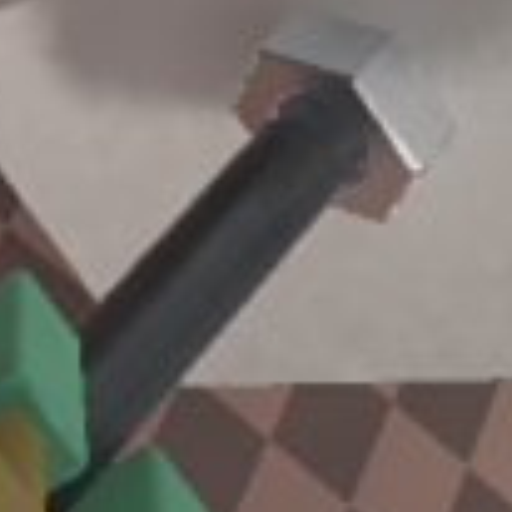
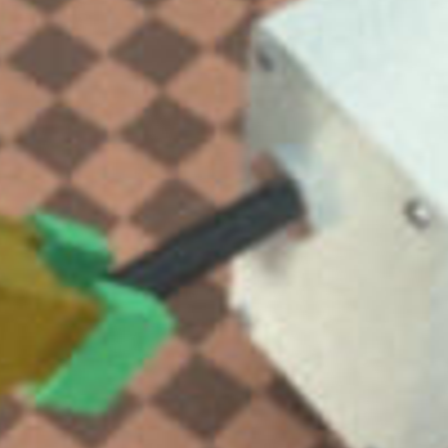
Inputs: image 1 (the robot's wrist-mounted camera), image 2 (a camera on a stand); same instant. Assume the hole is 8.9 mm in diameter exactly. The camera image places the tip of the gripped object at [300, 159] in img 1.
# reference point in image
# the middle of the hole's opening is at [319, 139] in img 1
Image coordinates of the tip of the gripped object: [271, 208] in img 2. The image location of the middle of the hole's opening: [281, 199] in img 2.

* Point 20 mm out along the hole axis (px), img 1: [179, 297]
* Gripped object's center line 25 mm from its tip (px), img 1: [120, 363]
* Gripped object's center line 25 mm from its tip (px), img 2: [151, 278]
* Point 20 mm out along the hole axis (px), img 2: [185, 254]
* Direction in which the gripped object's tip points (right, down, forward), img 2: [0.81, -0.47, 0.34]
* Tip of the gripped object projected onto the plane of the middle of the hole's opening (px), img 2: [281, 202]
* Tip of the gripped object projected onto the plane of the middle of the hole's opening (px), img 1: [314, 142]
